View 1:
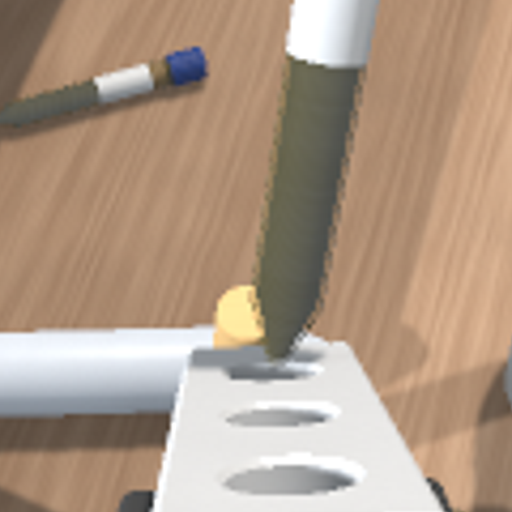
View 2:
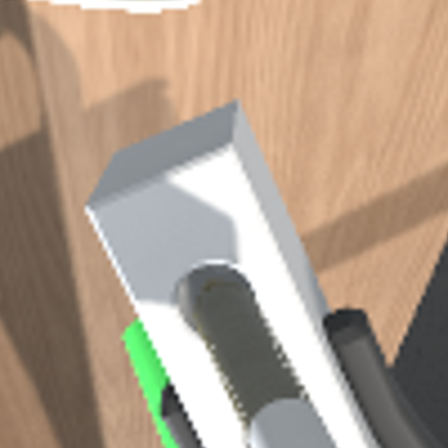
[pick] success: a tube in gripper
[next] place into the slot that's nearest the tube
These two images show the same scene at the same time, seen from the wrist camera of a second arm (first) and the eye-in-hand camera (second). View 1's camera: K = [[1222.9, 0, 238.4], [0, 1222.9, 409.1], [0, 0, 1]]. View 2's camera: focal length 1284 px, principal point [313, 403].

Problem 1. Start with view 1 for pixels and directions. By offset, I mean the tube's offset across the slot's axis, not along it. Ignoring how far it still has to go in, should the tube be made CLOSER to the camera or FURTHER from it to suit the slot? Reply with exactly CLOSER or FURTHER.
CLOSER
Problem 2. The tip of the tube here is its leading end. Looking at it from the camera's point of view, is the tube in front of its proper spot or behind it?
behind
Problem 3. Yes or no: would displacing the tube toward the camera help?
Yes
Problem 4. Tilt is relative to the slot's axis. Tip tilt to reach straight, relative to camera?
16° toward the camera.
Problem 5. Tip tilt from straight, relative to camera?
16° away from the camera.
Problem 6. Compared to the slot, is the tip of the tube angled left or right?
Left.
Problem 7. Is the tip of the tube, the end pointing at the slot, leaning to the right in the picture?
No
